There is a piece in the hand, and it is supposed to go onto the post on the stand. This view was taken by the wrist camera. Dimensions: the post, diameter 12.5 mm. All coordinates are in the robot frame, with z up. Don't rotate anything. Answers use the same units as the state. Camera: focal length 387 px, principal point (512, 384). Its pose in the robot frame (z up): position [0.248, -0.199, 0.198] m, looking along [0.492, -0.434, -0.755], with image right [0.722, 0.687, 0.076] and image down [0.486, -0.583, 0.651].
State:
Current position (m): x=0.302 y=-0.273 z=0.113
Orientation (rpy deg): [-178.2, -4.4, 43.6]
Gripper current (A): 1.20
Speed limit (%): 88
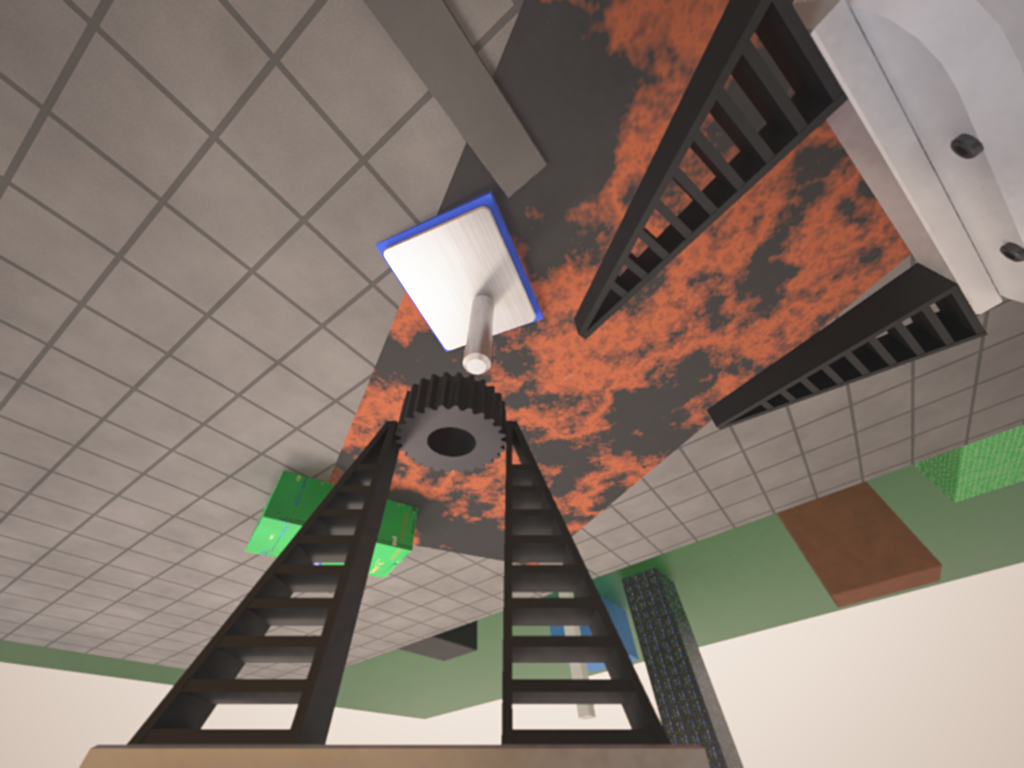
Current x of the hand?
0.302

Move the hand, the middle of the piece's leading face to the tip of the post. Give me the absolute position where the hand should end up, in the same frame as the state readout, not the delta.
x=0.318 y=-0.280 z=0.070

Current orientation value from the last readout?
[-178.2, -4.4, 43.6]
